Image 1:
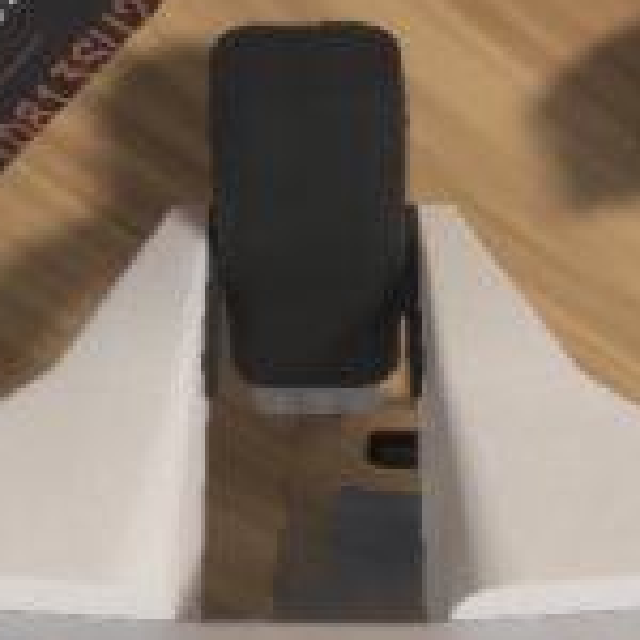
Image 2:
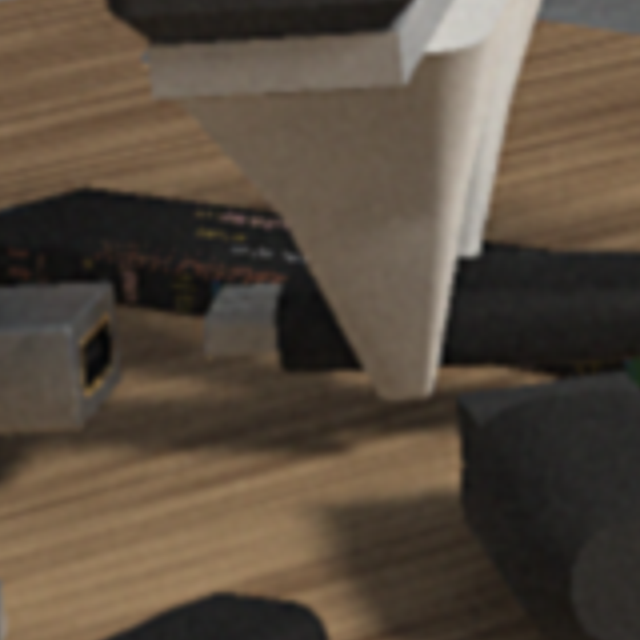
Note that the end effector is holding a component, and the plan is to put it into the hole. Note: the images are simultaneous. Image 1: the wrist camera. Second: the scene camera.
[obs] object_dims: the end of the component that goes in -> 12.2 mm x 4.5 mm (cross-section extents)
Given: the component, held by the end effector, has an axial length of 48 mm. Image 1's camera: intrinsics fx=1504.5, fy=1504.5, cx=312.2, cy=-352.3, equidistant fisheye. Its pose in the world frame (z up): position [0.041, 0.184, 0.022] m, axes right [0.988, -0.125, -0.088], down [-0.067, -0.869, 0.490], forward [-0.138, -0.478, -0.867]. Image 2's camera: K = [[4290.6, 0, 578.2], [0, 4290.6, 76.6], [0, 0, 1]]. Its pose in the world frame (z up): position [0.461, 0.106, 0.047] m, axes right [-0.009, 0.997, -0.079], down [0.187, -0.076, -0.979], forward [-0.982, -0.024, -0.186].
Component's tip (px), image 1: x=317, y=395
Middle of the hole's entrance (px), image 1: x=427, y=450

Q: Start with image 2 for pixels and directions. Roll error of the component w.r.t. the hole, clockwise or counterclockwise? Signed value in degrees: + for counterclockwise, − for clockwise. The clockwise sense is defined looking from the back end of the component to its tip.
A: 5
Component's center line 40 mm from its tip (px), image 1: x=307, y=129

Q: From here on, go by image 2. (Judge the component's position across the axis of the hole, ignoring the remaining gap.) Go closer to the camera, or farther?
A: Closer.

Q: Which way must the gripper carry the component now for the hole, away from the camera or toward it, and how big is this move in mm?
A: Toward the camera, 11 mm.
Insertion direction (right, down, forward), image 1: [0.01, 0.87, 0.49]
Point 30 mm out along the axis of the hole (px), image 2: x=379, y=342
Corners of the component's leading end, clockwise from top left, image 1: x=256, y=377, x=378, y=376, x=380, y=413, x=255, y=414
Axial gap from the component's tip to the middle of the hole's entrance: 10 mm
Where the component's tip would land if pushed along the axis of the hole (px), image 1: x=317, y=446
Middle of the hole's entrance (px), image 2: x=96, y=355
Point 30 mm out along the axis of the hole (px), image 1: x=443, y=285
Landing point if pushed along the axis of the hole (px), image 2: x=121, y=325
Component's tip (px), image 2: x=215, y=321

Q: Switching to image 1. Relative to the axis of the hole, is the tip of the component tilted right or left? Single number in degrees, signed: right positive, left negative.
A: 1
